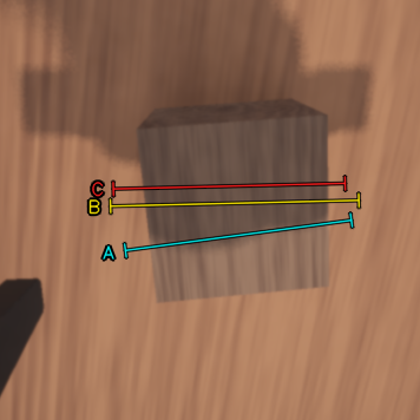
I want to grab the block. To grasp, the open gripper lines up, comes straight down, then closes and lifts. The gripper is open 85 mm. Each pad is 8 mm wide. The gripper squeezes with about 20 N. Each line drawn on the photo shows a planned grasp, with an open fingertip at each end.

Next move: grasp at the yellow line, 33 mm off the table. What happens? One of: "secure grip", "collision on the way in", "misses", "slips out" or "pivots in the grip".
secure grip
